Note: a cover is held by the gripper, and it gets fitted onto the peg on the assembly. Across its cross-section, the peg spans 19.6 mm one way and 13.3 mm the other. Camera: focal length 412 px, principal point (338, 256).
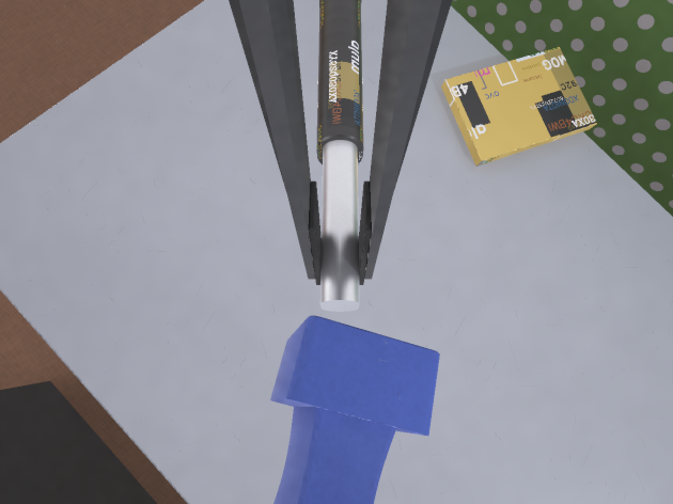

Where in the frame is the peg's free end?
(339, 306)

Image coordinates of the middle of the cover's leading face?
(353, 345)

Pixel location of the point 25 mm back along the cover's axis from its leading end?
(322, 487)

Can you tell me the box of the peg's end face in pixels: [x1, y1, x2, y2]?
[320, 300, 359, 311]

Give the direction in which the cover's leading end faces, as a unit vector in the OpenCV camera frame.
[0.23, -0.90, 0.38]

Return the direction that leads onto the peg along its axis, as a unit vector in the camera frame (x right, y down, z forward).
[0.00, -0.95, 0.32]

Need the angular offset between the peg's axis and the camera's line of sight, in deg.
78°

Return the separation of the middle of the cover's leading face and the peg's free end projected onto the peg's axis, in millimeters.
19.7 mm

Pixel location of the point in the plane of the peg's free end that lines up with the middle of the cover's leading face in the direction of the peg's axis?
(352, 250)

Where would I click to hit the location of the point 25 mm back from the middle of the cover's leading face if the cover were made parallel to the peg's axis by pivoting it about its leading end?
(354, 489)

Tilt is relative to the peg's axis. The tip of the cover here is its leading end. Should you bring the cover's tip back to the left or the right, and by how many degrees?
The left, 13°

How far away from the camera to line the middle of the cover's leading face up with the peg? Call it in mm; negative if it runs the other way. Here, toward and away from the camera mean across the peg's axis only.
58.1

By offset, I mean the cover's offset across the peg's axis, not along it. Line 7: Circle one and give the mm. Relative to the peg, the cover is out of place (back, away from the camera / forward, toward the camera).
Forward, toward the camera, 58.1 mm

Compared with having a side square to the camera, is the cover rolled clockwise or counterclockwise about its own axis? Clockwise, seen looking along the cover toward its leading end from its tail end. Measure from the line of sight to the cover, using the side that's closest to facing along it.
clockwise

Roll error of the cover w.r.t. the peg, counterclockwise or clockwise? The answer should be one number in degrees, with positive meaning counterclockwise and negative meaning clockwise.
-14

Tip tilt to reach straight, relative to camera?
5° toward the camera.

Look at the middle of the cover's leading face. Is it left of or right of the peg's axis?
right

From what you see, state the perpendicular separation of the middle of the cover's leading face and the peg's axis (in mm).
58.2 mm
